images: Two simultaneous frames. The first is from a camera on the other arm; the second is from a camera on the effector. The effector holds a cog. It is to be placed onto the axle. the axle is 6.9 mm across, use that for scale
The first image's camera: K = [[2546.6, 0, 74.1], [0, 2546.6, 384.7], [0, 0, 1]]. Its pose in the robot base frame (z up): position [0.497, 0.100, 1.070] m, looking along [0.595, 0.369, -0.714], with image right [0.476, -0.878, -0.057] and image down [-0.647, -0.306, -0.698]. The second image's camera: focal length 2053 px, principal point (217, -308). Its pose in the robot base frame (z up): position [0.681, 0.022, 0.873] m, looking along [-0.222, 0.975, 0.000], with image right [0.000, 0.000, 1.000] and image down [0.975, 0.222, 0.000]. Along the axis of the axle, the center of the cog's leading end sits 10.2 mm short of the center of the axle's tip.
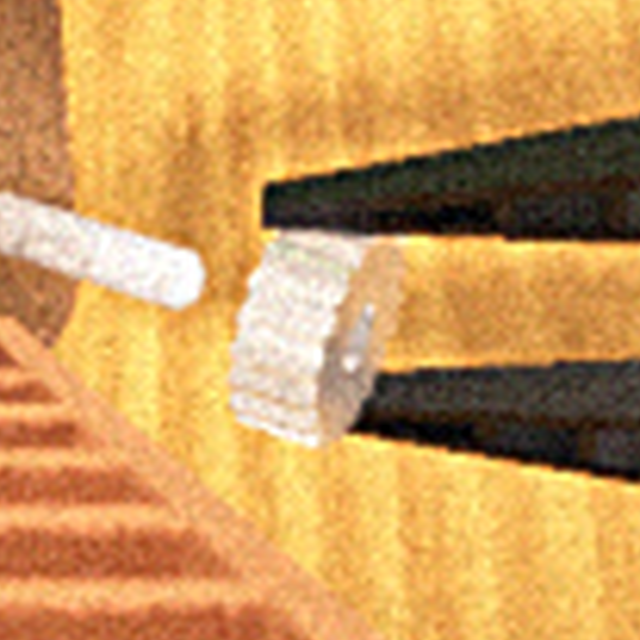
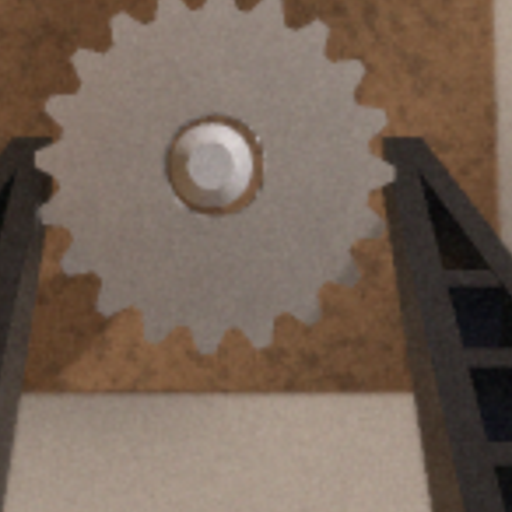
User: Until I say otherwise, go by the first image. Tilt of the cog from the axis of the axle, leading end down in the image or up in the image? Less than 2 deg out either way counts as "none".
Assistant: none
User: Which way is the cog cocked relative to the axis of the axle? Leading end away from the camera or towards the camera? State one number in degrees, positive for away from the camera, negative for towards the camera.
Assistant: 0
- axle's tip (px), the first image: (196, 285)
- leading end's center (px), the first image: (278, 309)
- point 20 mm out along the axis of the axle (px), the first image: (360, 338)
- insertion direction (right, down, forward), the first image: [-0.88, -0.31, 0.37]
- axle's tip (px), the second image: (211, 165)
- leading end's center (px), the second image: (215, 165)
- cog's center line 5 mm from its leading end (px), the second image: (214, 165)
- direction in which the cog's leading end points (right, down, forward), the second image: [0.01, 0.22, 0.98]
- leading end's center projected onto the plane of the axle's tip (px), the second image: (215, 165)
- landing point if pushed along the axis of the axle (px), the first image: (196, 282)
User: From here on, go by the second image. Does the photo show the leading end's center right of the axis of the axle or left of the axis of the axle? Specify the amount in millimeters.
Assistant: right, 0.4 mm
